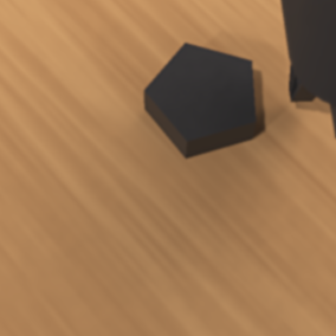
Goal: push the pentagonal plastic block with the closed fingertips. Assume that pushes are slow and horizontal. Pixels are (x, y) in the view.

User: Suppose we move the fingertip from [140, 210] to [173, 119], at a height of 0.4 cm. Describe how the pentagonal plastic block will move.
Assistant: It slides, and turns clockwise by about 15° (seen from above).
